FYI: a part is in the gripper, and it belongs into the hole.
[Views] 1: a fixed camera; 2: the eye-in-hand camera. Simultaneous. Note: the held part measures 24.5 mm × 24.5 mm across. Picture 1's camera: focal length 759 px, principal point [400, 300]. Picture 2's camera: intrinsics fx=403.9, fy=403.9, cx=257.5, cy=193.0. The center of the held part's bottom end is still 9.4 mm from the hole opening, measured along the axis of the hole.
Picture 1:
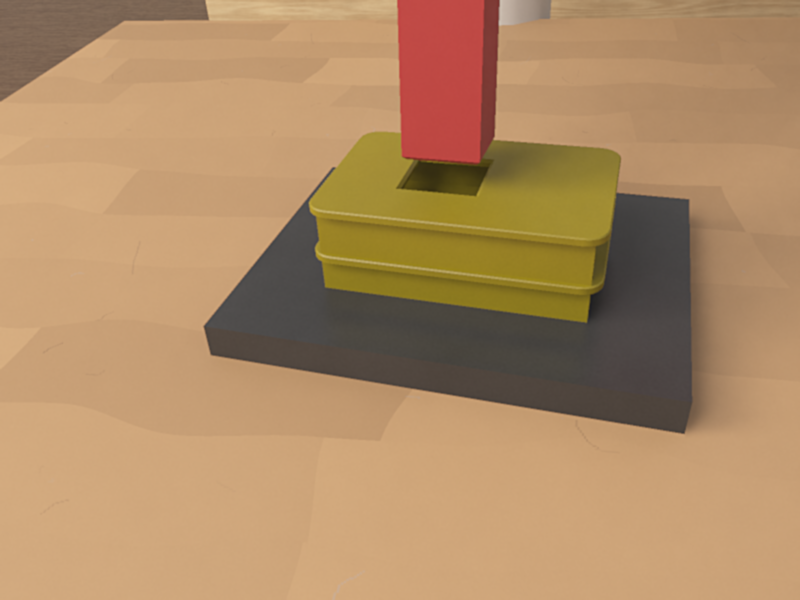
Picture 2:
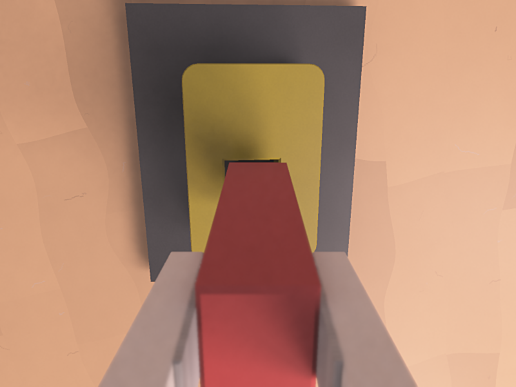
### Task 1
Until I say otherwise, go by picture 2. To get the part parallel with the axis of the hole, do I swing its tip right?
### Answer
No
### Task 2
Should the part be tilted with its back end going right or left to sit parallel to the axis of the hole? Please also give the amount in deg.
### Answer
5.1° right
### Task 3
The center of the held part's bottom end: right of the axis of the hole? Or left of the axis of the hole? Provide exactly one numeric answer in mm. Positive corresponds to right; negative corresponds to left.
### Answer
2
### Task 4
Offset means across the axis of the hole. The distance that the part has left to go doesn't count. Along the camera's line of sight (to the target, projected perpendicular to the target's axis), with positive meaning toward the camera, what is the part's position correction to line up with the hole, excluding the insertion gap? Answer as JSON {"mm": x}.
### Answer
{"mm": -1}
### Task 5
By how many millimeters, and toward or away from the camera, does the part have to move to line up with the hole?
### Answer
1 mm away from the camera.
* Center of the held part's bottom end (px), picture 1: [449, 149]
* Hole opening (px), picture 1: [446, 173]
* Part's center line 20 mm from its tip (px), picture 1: [449, 86]
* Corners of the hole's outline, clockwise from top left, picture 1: [420, 154], [491, 160], [475, 194], [399, 187]
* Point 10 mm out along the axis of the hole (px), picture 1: [446, 145]
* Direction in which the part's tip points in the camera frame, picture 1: [0.03, 0.86, 0.51]
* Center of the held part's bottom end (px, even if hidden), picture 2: [257, 189]
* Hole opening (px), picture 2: [251, 186]
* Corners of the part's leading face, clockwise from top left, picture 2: [232, 164], [283, 164], [282, 212], [233, 212]
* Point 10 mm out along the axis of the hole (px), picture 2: [253, 193]
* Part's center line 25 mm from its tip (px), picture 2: [257, 208]
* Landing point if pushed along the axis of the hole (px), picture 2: [256, 183]
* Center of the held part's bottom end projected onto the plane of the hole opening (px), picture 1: [449, 176]
